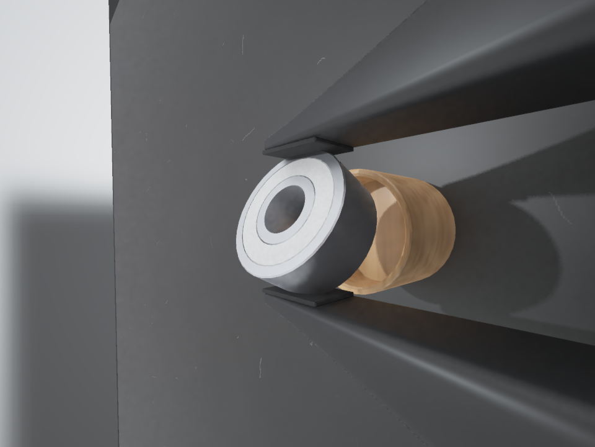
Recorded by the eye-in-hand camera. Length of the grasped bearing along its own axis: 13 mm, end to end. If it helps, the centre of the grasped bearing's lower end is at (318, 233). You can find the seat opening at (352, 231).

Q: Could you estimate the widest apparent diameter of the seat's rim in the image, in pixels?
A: 112 px
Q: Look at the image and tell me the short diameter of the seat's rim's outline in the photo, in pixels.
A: 89 px
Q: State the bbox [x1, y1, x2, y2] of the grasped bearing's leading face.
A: [272, 178, 376, 296]
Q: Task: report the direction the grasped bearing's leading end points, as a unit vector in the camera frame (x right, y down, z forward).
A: [0.63, 0.44, 0.64]
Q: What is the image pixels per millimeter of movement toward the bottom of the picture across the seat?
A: 3.4
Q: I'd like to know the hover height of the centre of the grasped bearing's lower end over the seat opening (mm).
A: 17.6 mm
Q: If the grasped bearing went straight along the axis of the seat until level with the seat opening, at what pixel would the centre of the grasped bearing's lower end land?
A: (360, 231)
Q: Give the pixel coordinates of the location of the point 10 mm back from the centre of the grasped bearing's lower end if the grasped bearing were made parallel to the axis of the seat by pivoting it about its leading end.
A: (288, 234)
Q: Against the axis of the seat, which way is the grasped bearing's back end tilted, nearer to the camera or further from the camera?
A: nearer
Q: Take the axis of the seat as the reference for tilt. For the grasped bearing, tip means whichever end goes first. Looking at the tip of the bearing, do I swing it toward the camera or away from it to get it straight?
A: Toward
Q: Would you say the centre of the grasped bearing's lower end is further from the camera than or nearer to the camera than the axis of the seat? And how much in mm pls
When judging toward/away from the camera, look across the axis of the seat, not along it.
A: nearer, 2.9 mm
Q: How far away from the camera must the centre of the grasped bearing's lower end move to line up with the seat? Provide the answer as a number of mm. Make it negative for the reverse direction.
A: 2.9
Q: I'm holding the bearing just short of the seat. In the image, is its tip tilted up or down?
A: Down
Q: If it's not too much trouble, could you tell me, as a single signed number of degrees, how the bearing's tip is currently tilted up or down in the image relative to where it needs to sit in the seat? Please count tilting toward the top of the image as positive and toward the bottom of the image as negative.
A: -26.0°
